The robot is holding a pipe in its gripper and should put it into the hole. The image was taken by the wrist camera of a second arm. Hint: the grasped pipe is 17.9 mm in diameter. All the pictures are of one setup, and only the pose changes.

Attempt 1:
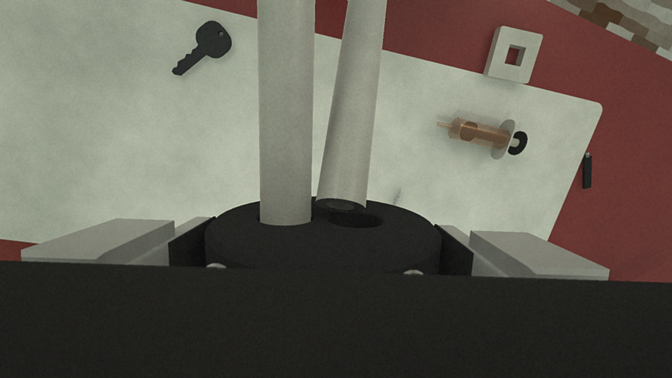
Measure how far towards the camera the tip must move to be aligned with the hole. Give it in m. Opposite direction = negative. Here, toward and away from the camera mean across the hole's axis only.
0.000

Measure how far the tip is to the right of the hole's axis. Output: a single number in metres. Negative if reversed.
-0.006

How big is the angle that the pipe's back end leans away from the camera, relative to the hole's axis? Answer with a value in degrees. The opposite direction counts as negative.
29

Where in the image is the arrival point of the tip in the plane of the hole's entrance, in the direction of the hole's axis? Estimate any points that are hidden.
(339, 218)

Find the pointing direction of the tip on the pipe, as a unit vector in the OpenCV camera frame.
[-0.13, 0.94, -0.31]

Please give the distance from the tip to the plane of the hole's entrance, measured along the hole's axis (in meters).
0.005 m

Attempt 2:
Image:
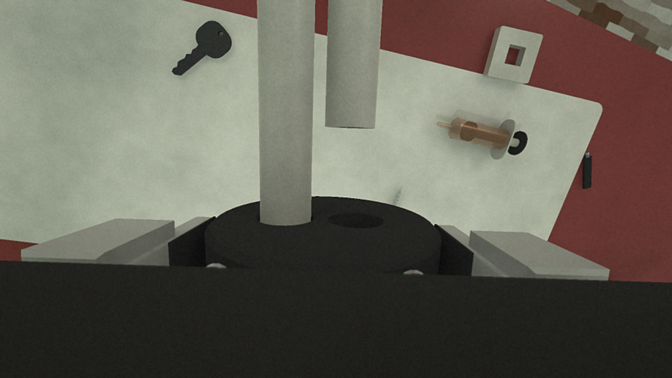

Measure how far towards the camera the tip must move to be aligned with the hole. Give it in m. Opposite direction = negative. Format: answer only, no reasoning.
0.005

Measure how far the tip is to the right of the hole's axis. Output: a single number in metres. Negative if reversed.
-0.004

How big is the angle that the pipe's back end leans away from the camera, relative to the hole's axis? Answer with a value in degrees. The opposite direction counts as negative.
0

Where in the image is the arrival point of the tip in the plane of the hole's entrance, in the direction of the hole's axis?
(346, 214)

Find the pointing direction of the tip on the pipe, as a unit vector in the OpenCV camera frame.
[-0.04, 0.98, 0.18]

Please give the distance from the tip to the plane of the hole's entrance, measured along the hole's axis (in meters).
0.032 m

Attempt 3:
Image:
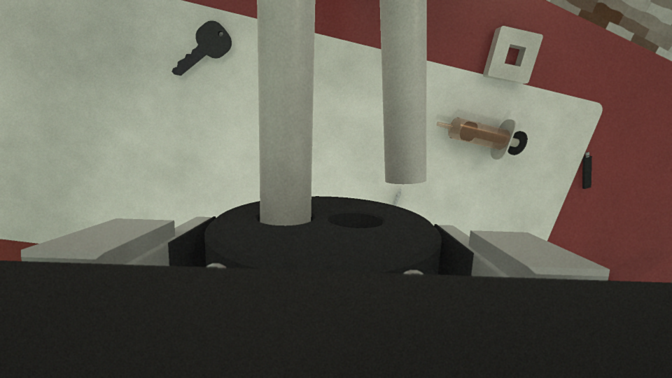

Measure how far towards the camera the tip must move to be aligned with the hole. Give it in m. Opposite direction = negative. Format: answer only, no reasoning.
0.030

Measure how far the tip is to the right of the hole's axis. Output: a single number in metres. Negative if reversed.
0.018

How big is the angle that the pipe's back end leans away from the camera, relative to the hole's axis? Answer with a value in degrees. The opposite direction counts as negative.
-1

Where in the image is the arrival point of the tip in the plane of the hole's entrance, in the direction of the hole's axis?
(403, 204)

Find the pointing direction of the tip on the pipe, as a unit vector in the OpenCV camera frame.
[0.06, 0.98, 0.19]

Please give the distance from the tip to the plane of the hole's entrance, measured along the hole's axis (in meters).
0.011 m

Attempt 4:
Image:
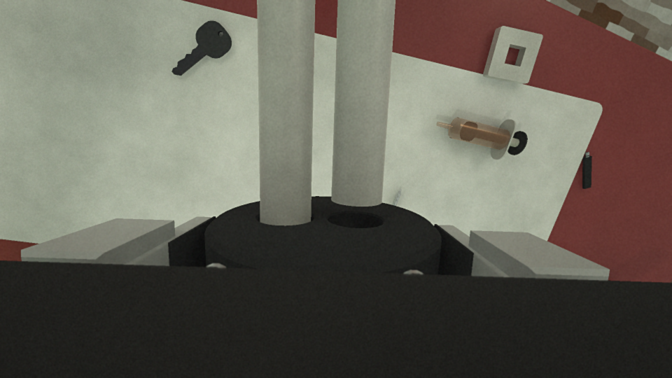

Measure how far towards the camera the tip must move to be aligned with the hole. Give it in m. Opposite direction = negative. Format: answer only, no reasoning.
0.000

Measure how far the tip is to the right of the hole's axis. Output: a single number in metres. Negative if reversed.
0.000

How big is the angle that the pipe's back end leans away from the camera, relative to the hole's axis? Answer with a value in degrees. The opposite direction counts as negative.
0

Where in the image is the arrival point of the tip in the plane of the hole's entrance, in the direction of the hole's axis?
(355, 218)

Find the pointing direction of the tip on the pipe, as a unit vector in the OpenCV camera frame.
[-0.04, 0.98, 0.18]

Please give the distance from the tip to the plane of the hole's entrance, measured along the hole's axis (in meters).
0.007 m

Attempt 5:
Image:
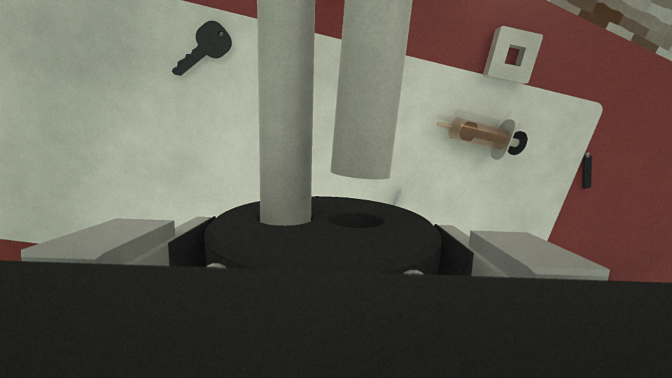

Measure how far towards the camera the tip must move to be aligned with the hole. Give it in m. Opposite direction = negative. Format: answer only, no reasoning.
-0.013

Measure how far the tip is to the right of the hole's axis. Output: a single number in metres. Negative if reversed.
0.001

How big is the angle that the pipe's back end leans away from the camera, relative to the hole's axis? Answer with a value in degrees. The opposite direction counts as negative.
-1

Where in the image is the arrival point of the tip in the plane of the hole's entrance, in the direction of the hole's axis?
(357, 230)

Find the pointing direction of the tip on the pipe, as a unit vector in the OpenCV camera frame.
[-0.09, 0.98, 0.20]

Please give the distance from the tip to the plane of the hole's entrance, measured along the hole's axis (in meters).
0.018 m

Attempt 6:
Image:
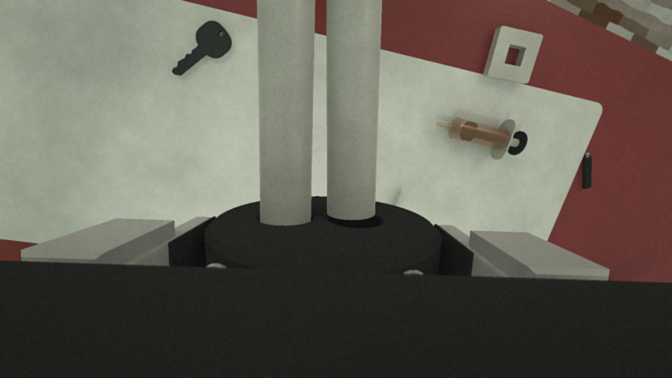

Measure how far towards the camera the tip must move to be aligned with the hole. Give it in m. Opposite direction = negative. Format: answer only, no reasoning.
0.004

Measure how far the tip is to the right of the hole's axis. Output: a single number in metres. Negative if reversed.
-0.002

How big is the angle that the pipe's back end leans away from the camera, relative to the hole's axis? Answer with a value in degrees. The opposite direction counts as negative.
-1

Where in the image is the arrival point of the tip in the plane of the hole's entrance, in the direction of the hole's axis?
(350, 215)

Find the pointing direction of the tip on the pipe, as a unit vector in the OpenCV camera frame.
[0.00, 0.98, 0.19]

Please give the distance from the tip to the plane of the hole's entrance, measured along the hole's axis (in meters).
0.001 m

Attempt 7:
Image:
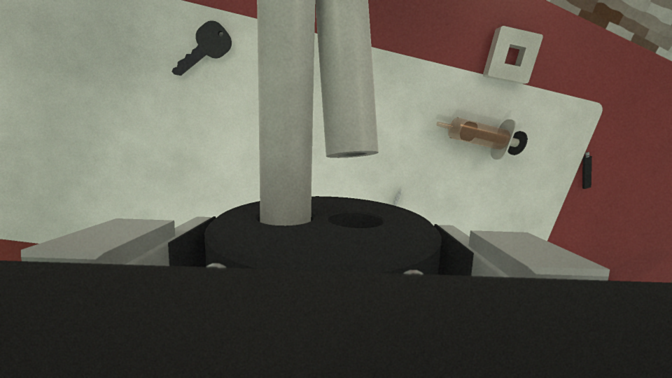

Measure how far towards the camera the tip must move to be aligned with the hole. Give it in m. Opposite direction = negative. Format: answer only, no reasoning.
-0.001

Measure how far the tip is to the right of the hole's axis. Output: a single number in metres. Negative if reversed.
-0.002

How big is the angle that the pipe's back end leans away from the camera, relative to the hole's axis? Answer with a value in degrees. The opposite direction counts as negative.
10

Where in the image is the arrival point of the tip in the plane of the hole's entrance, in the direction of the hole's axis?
(349, 219)

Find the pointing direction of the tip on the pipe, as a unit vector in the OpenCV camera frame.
[0.07, 1.00, 0.01]

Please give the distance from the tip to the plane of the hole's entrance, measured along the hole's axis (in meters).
0.023 m
